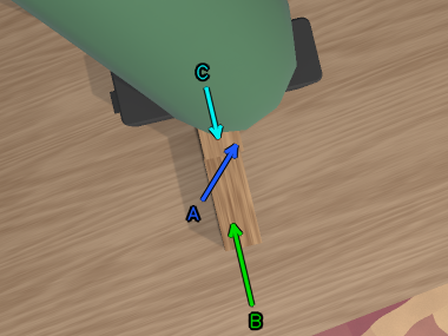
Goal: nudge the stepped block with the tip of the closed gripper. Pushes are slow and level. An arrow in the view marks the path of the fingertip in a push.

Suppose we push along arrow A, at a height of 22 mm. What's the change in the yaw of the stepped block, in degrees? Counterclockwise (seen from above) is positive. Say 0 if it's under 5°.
0
